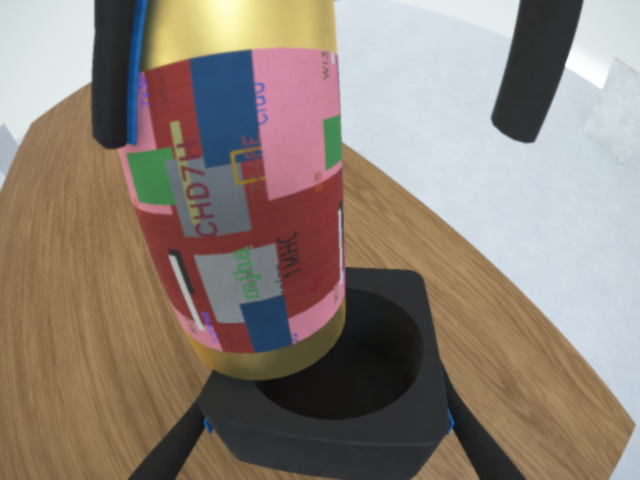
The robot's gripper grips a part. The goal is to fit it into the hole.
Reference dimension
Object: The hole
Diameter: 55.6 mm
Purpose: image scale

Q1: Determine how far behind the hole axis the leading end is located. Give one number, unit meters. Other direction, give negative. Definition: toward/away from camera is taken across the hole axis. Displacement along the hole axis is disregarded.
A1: 0.0098

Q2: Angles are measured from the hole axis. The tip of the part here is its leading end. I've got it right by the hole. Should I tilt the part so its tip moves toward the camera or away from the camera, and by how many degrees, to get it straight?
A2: Tip toward the camera, 3°

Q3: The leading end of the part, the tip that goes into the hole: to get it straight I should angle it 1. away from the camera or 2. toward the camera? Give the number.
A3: 2

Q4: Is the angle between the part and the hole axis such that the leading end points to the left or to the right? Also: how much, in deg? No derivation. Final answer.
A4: 2° right

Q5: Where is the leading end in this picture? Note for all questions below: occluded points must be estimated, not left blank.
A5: [266, 317]

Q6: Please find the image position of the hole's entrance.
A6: [334, 340]

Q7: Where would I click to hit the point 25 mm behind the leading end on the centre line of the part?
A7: [251, 252]

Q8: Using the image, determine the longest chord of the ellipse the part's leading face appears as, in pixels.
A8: 143

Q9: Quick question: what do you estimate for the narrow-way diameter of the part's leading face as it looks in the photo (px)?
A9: 101

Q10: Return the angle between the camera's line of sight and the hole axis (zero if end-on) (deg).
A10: 43

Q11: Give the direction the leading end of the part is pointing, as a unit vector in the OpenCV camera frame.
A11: [0.06, 0.87, 0.49]

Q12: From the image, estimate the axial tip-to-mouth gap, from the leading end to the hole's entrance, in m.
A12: 0.0037

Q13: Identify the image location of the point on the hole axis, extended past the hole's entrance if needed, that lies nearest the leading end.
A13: [333, 331]

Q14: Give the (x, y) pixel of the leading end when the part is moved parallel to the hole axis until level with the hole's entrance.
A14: [267, 325]
